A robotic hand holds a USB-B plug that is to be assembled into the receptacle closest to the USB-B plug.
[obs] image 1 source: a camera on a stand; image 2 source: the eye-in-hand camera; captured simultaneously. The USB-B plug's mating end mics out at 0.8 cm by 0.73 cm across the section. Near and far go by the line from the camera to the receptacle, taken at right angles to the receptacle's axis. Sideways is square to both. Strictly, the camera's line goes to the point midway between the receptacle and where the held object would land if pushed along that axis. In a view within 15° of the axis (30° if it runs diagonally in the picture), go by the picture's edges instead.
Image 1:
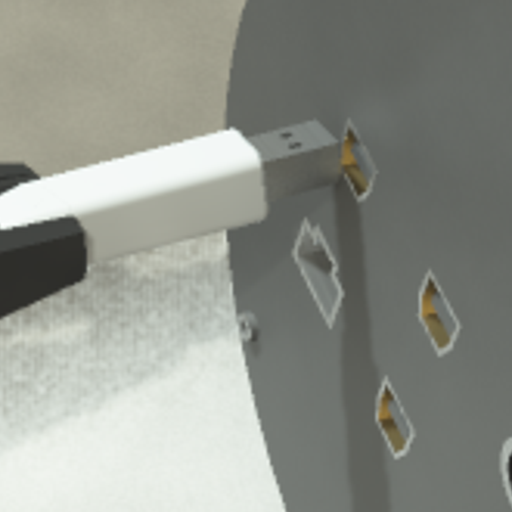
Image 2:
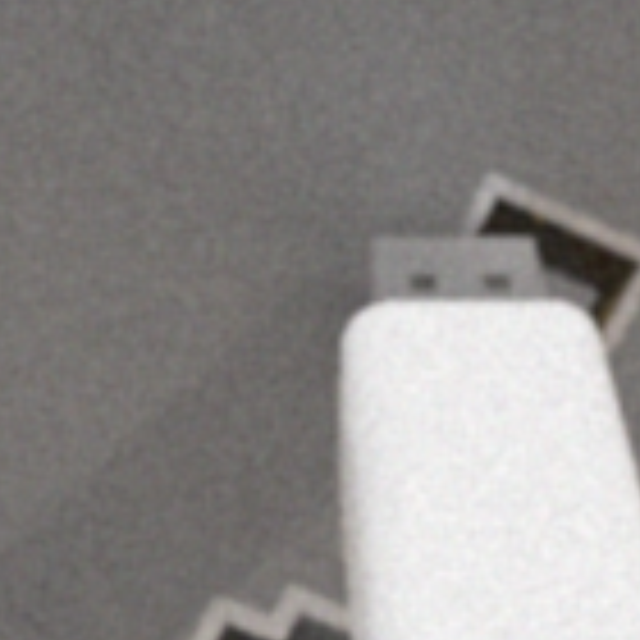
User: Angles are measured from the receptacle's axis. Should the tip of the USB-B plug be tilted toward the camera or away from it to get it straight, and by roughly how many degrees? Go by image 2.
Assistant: Away from the camera, 4°
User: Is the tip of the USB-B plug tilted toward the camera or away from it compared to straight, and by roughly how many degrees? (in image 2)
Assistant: Toward the camera, 4°
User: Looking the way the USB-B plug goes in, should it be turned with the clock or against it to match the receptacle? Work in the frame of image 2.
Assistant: With it
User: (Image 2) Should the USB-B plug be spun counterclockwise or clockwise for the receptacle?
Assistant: Clockwise
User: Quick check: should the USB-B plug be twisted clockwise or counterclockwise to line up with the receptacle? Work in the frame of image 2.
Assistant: clockwise
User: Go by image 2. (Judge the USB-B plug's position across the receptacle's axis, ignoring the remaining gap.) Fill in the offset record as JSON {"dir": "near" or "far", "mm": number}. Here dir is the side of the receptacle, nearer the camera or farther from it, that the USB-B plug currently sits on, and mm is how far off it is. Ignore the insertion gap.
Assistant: {"dir": "near", "mm": 1.9}
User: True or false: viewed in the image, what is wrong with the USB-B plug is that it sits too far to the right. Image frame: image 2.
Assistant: False
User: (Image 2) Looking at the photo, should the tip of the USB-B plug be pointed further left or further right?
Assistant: It should be pointed further left.
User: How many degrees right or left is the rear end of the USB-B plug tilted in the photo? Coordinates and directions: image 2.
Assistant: 4° left.
